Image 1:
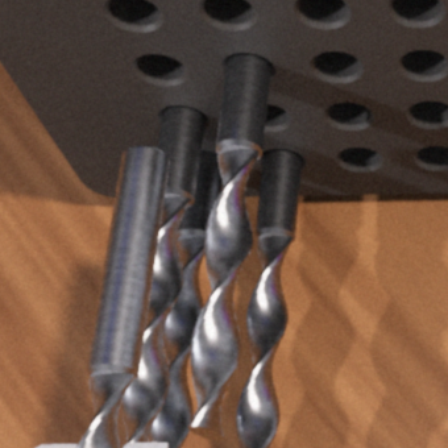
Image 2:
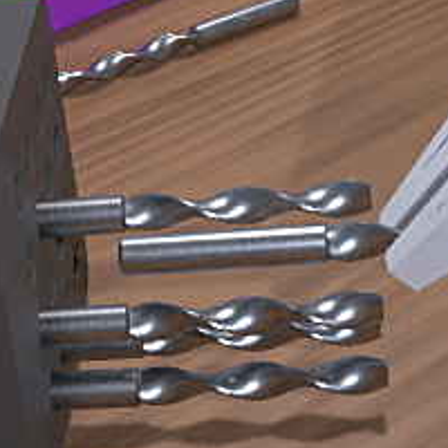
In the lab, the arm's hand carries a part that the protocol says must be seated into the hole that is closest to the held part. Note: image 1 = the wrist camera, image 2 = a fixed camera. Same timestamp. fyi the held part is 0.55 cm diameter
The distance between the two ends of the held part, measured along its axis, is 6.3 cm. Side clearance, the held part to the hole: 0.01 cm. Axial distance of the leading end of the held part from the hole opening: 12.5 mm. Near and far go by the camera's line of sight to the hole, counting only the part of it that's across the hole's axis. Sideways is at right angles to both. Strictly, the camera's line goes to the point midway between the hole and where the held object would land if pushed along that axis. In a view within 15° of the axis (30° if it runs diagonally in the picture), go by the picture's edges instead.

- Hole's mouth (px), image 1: (160, 70)
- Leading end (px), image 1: (146, 155)
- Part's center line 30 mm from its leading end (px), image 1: (109, 391)
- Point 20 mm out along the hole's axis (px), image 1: (138, 209)
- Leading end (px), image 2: (120, 256)
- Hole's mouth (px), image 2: (31, 262)
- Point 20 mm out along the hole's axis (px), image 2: (174, 253)
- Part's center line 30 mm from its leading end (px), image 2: (340, 242)
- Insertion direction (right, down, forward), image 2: [-0.99, 0.09, 0.13]
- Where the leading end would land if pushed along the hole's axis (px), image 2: (31, 262)
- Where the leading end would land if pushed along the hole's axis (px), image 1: (160, 70)
